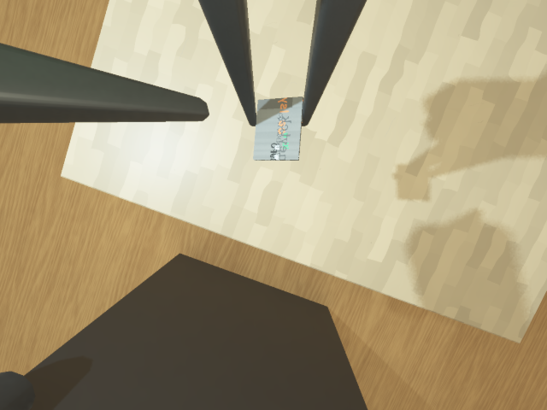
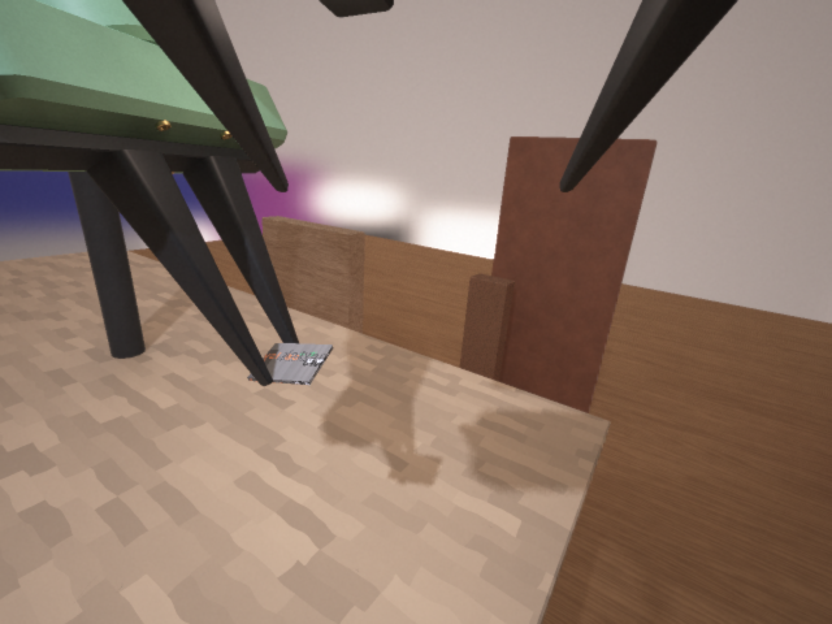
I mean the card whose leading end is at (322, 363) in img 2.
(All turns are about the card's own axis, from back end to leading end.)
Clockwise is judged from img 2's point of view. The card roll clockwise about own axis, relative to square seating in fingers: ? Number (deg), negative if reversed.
-18

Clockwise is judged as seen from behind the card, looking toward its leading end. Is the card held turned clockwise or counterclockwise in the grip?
Clockwise

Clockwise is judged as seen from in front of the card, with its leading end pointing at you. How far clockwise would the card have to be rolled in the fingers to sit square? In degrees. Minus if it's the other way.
+18
